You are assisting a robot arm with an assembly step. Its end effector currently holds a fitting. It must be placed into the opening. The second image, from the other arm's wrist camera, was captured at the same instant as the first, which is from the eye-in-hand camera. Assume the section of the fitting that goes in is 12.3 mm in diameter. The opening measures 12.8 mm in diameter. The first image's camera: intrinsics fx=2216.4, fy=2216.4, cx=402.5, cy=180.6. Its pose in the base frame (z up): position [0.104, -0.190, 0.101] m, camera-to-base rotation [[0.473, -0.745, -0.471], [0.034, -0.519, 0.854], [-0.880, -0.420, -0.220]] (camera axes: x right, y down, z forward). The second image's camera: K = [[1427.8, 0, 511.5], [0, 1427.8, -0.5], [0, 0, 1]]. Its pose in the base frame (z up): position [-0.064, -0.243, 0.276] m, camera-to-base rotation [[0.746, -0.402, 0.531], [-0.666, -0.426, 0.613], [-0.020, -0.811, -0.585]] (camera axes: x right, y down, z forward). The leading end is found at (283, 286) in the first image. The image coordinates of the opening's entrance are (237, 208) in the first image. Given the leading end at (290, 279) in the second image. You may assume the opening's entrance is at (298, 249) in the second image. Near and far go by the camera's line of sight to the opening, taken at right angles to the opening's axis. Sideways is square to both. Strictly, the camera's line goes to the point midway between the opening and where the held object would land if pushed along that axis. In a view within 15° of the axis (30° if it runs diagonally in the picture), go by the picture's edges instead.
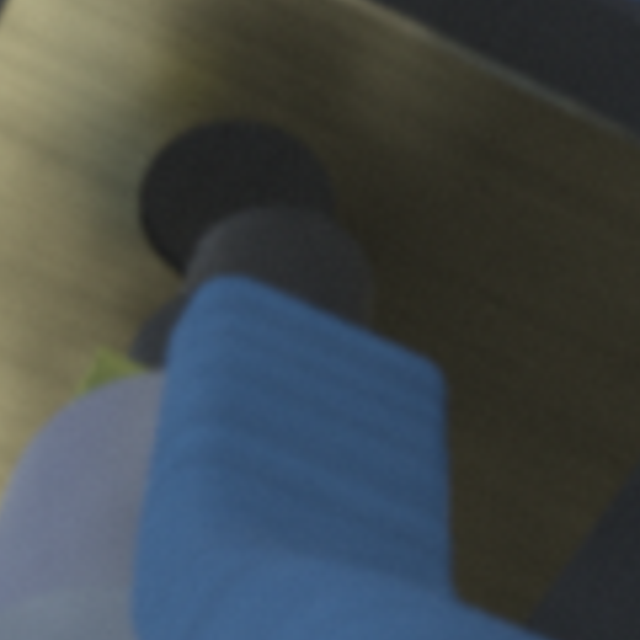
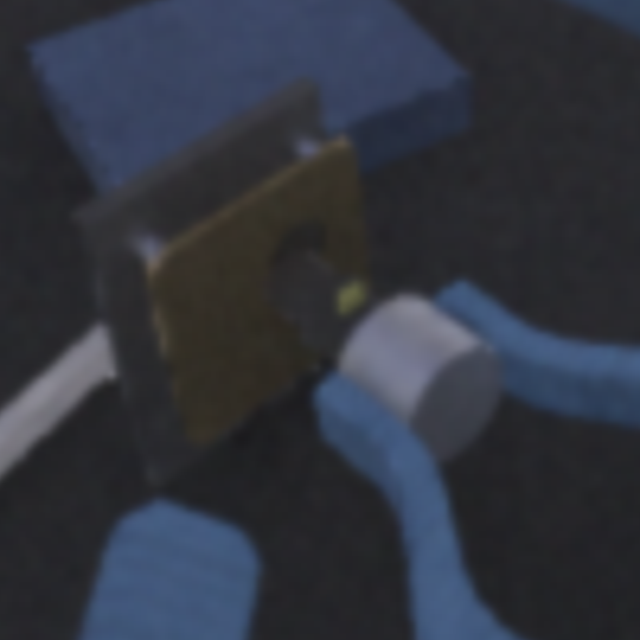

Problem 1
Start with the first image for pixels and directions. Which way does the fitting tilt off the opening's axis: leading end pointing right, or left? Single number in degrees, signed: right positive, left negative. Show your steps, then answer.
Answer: Leading end at (283, 286)
10 mm back along its center line: (260, 365)
If it were straight, that would be at (275, 369)
The difference has a component of 15.2 px left
At about 16.43 px/mm, that's 15.2 / 16.43 = 0.9 mm
Its tail end leans asin(0.9 / 10) = 5° that way, so its leading end points right
Answer: 5

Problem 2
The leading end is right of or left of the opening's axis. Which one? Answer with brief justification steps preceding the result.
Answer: Leading end at (283, 286), opening at (237, 208)
Gap along the axis ≈ 0.7 mm
Pushed straight in, it lands at (284, 281)
Its miss has a component of 55.0 px right
Scale that way ≈ 15.49 px/mm
Offset = 55.0 / 15.49 = 3.6 mm
Answer: Right

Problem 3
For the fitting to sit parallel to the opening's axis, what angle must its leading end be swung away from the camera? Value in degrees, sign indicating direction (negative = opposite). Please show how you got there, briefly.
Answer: If it were straight, the fitting would be seen about 30° from end-on
It's seen about 30° from end-on
Its tail end leans 30 - 30 = 0°
Answer: 0

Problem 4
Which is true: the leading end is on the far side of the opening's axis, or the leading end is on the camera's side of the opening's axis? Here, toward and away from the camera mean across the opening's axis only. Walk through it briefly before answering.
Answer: The first image: leading end at (283, 286), opening at (237, 208)
The second image: leading end at (290, 279), opening at (298, 249)
Let g be the gap along the axis, d the offset away from the first image's camera, and s the offset to the right in the first image
s ≈ 3.6 mm
In the first image it looks 4.6 mm out along the axis: 0.48 g + 0.88 d - 0.02 s = 4.6
In the second image it looks 2.3 mm out along the axis: 0.8 g - 0.08 d + 0.59 s = 2.3
Solving: g = 0.7 mm, d = 4.9 mm
Answer: Far side
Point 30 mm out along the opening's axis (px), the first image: (199, 481)
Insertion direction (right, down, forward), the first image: [0.00, -0.46, 0.89]
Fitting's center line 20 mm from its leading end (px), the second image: (355, 329)
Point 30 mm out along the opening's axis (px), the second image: (405, 332)
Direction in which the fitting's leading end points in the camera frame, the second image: [-0.70, -0.33, 0.64]
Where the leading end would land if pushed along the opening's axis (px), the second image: (287, 277)
